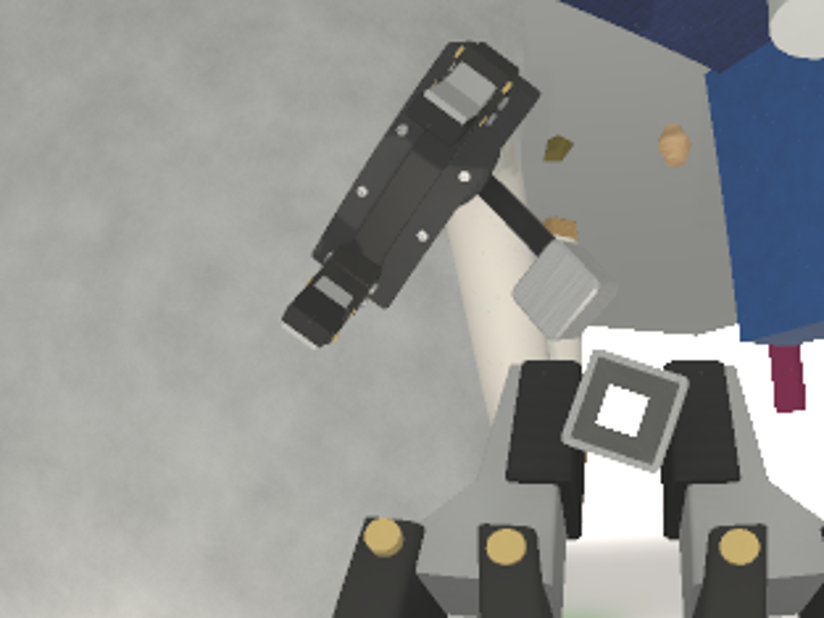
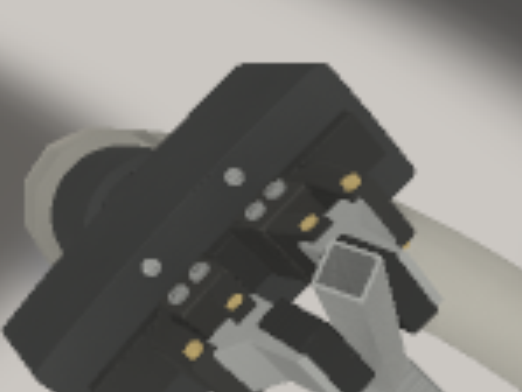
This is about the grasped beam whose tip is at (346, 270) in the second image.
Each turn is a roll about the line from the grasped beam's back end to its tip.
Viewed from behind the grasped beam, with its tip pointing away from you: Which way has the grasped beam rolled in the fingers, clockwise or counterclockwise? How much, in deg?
clockwise, 19.0°

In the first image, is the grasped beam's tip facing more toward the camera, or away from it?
away
